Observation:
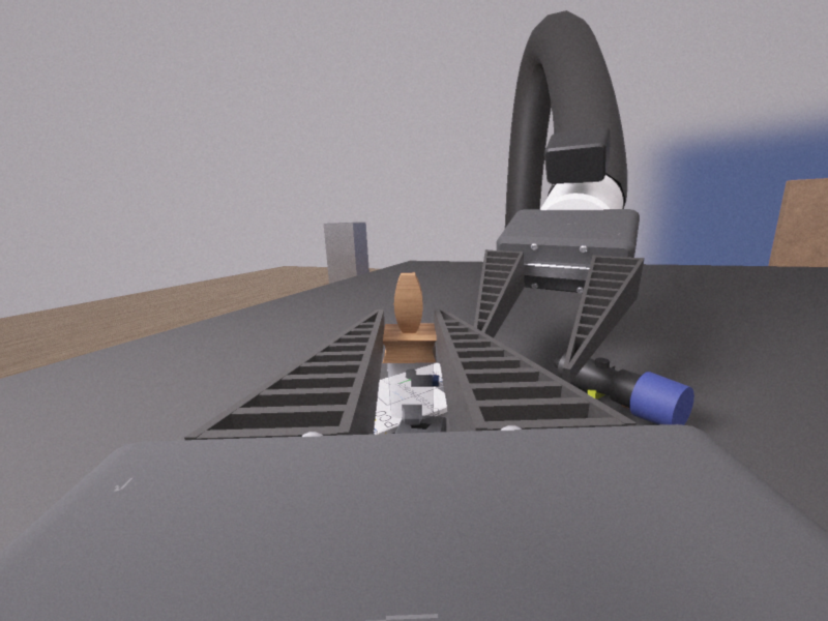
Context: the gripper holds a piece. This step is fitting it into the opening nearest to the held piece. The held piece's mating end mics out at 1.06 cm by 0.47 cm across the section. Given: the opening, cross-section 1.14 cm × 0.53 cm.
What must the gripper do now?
Swing the piece's upper end 8° away from the viewer, pivoting on its tip. Turn it 10° clockwise, as seen from its upper end. Move the piece 3.7 mm to the right and 3.0 mm toward the viewer. Then push it straight in.
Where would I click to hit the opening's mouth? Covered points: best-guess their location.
[419, 425]
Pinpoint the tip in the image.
[412, 421]
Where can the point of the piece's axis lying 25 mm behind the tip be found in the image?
[410, 380]
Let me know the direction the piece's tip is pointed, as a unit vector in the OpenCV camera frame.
[0.02, 0.93, 0.37]
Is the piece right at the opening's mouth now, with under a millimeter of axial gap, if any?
yes
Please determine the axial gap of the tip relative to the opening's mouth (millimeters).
0.6
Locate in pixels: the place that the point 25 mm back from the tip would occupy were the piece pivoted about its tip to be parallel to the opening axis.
[410, 377]
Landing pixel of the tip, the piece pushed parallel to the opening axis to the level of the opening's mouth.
[412, 422]
